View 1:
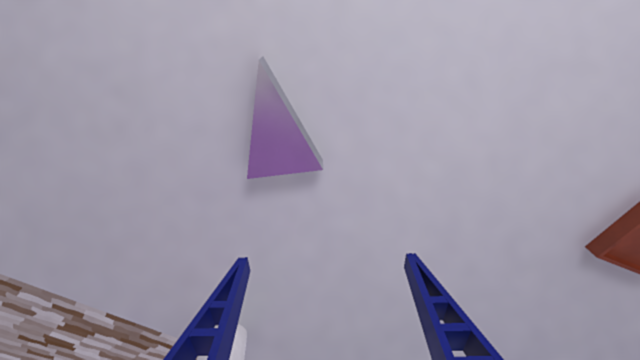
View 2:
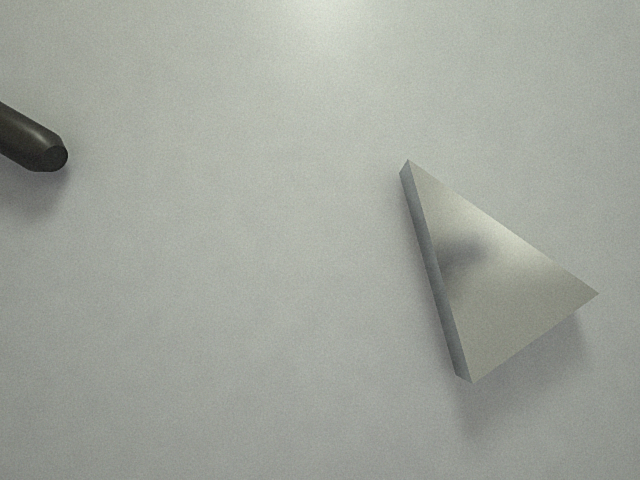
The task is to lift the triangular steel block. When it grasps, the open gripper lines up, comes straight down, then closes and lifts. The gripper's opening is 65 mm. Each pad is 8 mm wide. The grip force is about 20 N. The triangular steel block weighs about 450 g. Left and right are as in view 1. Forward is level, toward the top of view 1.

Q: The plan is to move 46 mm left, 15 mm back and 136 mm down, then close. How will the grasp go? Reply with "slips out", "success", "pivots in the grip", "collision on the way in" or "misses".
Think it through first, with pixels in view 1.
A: Open fingertips: [231, 154] and [307, 152]
Their height above the table: 13 mm
Way in: a finger hits the triangular steel block at [312, 159].
Answer: collision on the way in
